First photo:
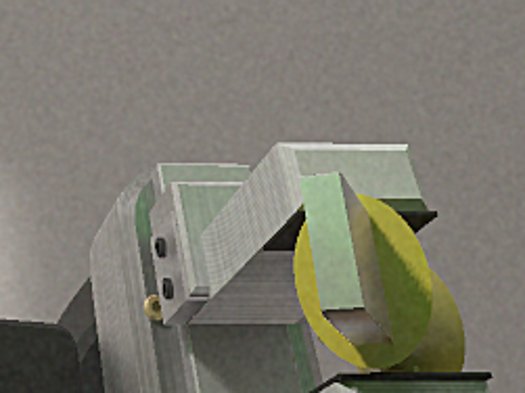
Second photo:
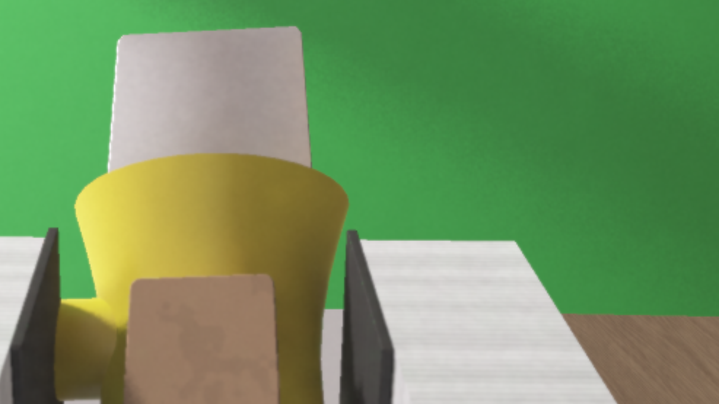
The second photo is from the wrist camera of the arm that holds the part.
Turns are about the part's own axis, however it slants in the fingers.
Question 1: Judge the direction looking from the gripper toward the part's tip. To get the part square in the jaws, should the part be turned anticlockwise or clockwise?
Clockwise
